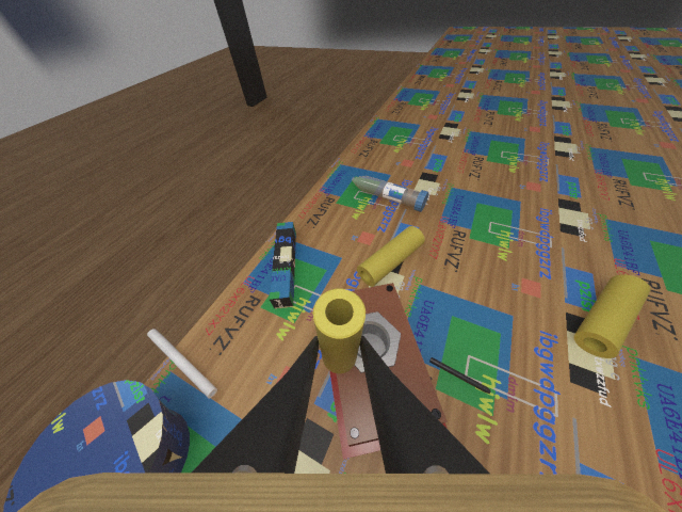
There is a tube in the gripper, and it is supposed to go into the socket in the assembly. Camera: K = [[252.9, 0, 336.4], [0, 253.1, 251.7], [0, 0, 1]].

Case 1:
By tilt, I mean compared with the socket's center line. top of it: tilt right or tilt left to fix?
left

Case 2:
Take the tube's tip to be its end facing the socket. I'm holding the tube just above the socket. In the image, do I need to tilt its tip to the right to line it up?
Yes

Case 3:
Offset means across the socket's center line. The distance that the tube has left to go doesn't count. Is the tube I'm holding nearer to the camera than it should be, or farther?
It's nearer than it should be.

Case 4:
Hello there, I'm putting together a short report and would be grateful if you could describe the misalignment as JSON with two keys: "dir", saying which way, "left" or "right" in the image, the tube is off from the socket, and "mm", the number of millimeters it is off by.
{"dir": "left", "mm": 25}

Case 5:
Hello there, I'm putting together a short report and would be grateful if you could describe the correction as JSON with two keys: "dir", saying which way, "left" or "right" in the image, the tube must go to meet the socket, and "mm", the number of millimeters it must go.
{"dir": "right", "mm": 25}

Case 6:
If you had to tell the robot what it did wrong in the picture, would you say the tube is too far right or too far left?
I'd say it's too far left.

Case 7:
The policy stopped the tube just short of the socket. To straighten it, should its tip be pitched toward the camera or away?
Its tip should be pitched toward the camera.

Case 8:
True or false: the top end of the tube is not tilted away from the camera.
True

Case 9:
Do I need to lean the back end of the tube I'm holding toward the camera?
No.
